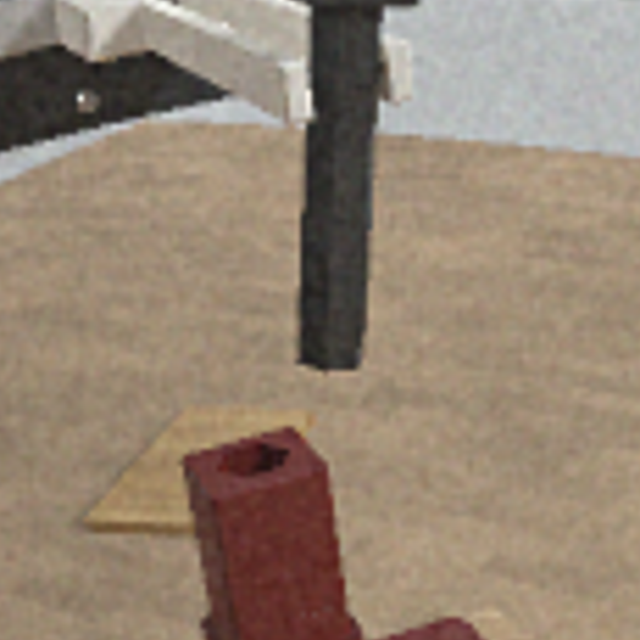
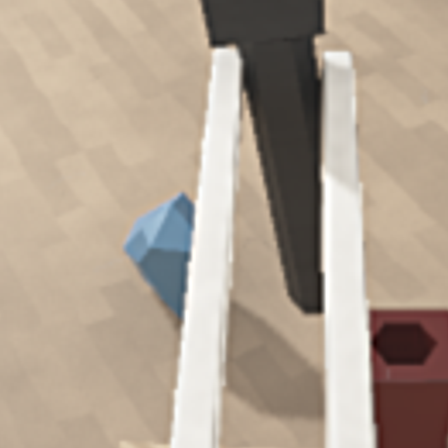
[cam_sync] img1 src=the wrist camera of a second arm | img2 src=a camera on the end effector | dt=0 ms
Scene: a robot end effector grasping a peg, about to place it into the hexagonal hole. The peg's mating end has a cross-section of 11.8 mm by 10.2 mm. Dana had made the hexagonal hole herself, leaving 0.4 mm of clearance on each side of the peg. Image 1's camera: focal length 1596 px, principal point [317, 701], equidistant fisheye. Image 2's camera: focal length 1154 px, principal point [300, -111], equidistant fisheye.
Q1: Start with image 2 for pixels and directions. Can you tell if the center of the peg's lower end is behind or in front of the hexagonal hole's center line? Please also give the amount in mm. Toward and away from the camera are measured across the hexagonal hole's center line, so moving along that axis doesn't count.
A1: 2.1 mm in front

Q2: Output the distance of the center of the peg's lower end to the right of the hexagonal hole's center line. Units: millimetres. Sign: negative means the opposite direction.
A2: -15.4

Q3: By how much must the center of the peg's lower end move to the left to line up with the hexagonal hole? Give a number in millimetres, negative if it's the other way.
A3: -15.4

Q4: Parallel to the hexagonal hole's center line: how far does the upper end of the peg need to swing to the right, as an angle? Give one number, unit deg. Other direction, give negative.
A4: 10

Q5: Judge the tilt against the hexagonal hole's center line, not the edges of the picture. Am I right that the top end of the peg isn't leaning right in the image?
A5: Yes

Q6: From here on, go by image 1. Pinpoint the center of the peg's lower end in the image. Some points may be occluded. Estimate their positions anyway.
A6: [330, 360]

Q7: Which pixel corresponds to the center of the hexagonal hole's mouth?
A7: [252, 460]

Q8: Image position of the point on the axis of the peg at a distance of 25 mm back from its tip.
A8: [337, 210]

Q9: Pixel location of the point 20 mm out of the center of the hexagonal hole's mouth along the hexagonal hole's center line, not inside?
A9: [234, 346]

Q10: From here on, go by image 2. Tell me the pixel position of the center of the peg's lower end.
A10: [321, 294]

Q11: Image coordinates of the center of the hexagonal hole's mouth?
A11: [403, 343]

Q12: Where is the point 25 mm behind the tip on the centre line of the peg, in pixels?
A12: [301, 187]

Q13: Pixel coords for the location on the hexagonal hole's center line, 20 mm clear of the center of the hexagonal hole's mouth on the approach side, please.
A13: [413, 267]

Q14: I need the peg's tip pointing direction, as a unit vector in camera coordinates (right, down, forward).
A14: [0.14, 0.90, 0.42]

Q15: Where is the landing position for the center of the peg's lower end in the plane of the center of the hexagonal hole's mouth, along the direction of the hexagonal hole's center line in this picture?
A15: [318, 344]

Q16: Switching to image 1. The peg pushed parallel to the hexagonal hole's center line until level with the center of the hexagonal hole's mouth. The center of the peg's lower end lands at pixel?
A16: [340, 434]
